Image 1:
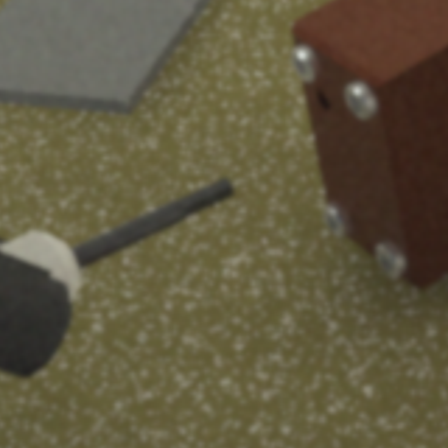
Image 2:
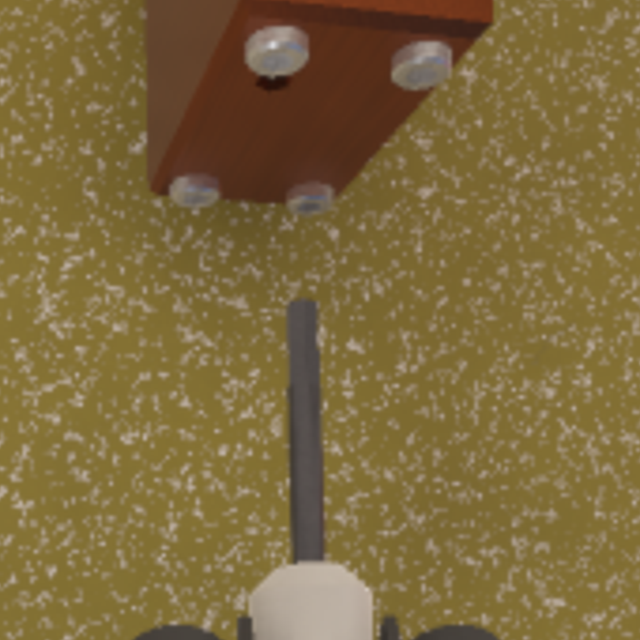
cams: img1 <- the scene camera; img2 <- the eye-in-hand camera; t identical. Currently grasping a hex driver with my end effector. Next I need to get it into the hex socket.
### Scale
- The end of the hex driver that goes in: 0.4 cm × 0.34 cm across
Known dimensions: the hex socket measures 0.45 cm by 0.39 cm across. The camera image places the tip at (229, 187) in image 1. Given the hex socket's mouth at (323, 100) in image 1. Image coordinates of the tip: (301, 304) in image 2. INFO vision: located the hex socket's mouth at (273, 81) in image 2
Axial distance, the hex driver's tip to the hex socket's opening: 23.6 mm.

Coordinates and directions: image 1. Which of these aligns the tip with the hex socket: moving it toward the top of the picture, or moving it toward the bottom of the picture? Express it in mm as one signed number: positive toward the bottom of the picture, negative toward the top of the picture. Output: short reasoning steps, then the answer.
Tip at (229, 187), hex socket at (323, 100)
Gap along the axis ≈ 23.6 mm
Pushed straight in, it lands at (339, 122)
Its miss has a component of 26.7 px toward the bottom of the picture
Scale that way ≈ 5.63 px/mm
Offset = 26.7 / 5.63 = 4.7 mm
Answer: -4.7
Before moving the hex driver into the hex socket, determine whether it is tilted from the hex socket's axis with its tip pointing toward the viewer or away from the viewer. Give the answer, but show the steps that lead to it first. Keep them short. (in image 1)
If it were straight, the hex driver would be seen about 70° from end-on
It's seen about 67° from end-on
Its rear end leans 70 - 67 = 3° toward the viewer, so its tip points away from the viewer
Answer: away
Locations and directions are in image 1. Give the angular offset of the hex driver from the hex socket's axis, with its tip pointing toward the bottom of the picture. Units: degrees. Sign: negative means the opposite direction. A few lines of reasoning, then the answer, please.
Tip at (229, 187)
30 mm back along its center line: (73, 259)
If it were straight, that would be at (78, 275)
The difference has a component of 15.8 px toward the top of the picture
At about 6.1 px/mm, that's 15.8 / 6.1 = 2.6 mm
Its rear end leans asin(2.6 / 30) = 5° that way, so its tip points toward the bottom of the picture
Answer: 5
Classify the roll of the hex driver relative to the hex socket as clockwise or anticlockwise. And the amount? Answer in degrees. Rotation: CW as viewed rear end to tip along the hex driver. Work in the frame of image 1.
Unclear from this view: somewhere between 0° and 30° anticlockwise. I'd look again from closer, or from another side.
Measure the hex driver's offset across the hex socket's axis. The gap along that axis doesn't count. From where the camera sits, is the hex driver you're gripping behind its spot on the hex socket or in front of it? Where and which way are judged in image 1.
In front
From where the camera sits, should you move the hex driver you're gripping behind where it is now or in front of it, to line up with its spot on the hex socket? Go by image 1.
Behind
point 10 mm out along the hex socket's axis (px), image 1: (277, 127)
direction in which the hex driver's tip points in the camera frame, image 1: [0.76, -0.31, 0.57]
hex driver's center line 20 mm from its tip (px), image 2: (306, 473)
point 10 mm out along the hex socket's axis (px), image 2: (274, 172)
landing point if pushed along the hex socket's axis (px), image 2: (299, 97)
